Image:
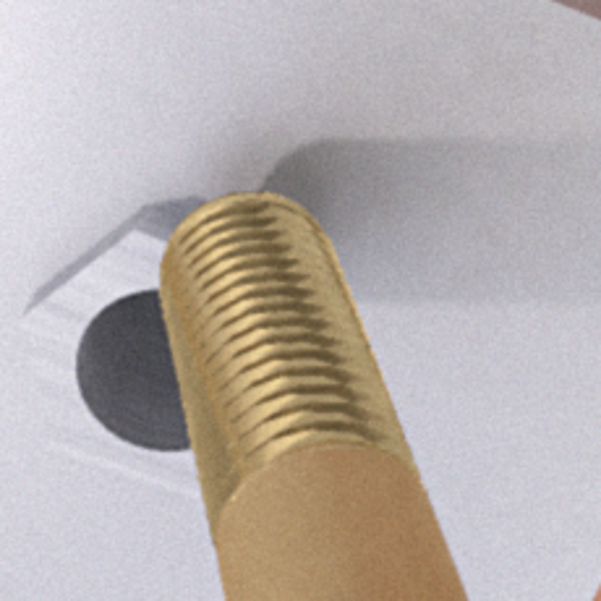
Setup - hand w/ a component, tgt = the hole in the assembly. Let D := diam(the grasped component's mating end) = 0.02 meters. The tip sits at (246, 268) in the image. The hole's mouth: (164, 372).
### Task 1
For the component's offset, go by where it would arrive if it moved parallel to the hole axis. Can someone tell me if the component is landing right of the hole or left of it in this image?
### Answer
It's landing right of it.

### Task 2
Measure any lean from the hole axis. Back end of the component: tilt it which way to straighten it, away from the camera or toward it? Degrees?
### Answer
Toward the camera, 3°

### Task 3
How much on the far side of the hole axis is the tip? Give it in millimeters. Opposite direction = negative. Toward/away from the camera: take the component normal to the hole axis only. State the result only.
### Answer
-16.1

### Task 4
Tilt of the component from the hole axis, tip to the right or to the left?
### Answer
left

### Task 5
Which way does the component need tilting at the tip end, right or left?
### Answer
Right

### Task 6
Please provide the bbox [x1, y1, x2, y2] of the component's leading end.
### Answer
[164, 194, 326, 339]

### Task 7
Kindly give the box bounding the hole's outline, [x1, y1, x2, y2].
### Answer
[75, 288, 252, 452]

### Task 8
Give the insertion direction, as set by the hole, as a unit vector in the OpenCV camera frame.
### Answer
[-0.01, -0.39, 0.92]

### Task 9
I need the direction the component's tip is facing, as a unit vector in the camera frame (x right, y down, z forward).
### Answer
[-0.22, -0.50, 0.84]

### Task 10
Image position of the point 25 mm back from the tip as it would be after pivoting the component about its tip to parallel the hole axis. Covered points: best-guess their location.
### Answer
(223, 353)

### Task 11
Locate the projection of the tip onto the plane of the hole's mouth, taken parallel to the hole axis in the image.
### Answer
(248, 261)

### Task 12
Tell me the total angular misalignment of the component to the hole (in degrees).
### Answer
15
